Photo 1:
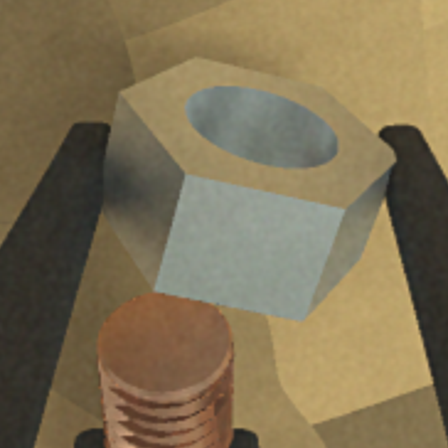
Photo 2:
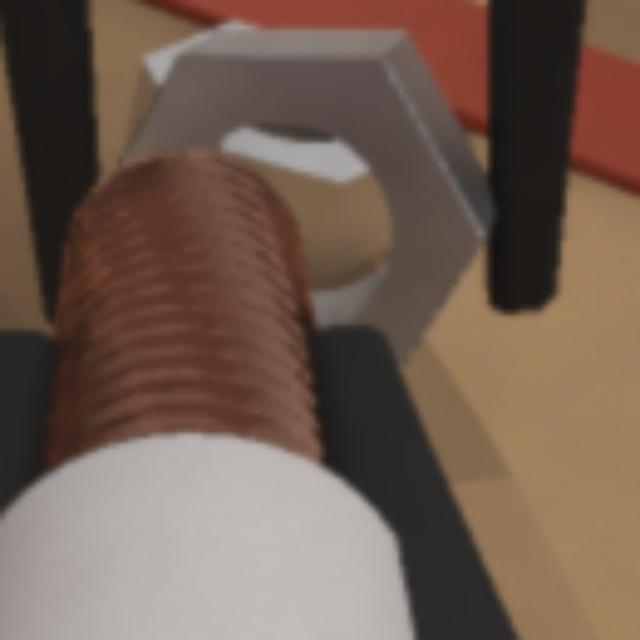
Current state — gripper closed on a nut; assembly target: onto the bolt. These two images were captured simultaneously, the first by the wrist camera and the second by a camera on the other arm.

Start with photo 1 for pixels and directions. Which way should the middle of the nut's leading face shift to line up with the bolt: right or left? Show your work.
Leading end at [229, 232], bolt at [165, 338]
Gap along the axis ≈ 16.2 mm
Pushed straight on, it lands at [227, 313]
Its miss has a component of 62.5 px right
Scale that way ≈ 6.99 px/mm
Offset = 62.5 / 6.99 = 8.9 mm
Answer: left
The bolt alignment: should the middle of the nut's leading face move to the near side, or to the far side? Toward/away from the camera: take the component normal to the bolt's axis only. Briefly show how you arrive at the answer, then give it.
Photo 1: leading end at [229, 232], bolt at [165, 338]
Photo 2: leading end at [280, 233], bolt at [183, 257]
Let g be the gap along the axis, d the offset away from photo 1's camera, and s the offset to the right in photo 1
s ≈ 8.9 mm
In photo 1 it looks 13.5 mm out along the axis: 0.64 g + 0.76 d - 0.04 s = 13.5
In photo 2 it looks 2.0 mm out along the axis: 0.4 g - 0.92 d - 0.03 s = 2.0
Solving: g = 16.2 mm, d = 4.6 mm
Answer: near side
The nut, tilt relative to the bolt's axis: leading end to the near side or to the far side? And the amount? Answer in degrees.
9 degrees to the near side
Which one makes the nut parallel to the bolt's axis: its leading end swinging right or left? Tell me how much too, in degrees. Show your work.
Leading end at [229, 232]
10 mm back along its center line: [248, 170]
If it were straight, that would be at [230, 175]
The difference has a component of 18.4 px right
At about 7.72 px/mm, that's 18.4 / 7.72 = 2.4 mm
Its tail end leans asin(2.4 / 10) = 14° that way, so its leading end points left
Answer: 14 degrees right
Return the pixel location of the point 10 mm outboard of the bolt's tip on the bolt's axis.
[163, 289]
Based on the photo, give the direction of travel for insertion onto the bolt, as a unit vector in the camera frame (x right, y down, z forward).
[-0.02, 0.80, 0.60]
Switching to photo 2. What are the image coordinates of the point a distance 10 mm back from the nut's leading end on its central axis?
[299, 209]
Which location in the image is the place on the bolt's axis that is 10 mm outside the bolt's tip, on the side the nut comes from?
[182, 211]
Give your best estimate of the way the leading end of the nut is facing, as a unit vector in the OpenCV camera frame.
[-0.23, 0.31, -0.92]
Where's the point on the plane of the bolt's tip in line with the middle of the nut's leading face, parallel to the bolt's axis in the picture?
[290, 308]
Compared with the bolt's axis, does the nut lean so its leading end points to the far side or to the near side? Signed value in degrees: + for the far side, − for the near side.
-10
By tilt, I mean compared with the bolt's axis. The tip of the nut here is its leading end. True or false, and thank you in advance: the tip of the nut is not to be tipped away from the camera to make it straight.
False
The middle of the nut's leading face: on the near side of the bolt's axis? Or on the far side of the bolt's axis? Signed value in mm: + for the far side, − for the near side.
5.4
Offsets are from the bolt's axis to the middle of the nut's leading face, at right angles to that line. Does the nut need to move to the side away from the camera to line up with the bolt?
No
